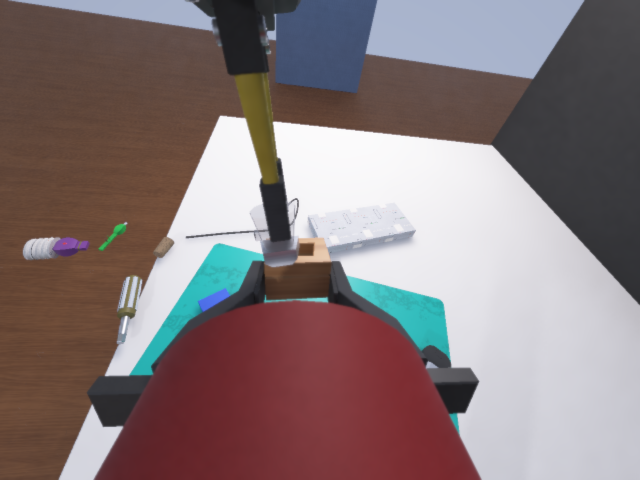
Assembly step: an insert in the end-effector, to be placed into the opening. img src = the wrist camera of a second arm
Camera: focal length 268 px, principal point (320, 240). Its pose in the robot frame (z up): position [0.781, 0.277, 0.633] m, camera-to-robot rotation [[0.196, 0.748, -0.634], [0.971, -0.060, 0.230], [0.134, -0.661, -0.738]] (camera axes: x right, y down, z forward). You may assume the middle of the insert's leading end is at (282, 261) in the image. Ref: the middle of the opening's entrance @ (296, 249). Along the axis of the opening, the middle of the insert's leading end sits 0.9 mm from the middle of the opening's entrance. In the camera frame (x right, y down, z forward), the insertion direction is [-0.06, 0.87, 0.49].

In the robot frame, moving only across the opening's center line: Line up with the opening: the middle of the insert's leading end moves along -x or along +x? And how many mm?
-x, 10.7 mm
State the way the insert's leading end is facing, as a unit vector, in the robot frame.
[0.30, 0.14, -0.94]
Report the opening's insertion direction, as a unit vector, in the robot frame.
[0.33, 0.00, -0.94]
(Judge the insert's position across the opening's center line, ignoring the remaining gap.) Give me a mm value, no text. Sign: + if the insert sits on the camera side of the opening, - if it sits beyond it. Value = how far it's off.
12.5
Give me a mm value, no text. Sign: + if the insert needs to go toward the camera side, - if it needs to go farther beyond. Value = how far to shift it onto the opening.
-12.5
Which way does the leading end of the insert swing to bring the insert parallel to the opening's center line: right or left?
Left
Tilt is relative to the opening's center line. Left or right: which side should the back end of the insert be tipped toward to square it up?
Right
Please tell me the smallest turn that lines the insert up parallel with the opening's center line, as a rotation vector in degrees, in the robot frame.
[-8, -2, -3]
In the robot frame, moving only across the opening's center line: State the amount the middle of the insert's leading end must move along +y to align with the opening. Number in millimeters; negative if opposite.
8.7
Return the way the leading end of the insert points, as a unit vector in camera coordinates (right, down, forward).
[0.07, 0.84, 0.54]
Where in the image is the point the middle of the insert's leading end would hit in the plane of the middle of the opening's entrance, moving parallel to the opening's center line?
(282, 262)
